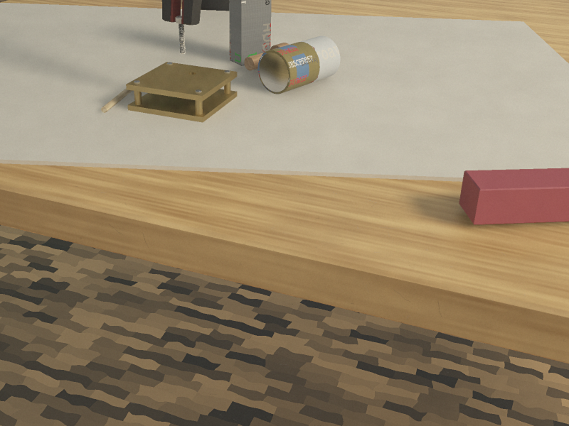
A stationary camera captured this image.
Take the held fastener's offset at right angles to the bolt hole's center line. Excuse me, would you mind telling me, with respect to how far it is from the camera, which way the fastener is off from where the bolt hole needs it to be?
Too near the camera

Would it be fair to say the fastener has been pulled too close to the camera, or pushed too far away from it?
pulled

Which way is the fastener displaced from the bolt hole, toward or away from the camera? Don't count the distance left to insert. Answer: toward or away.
toward

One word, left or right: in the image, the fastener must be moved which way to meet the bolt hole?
right
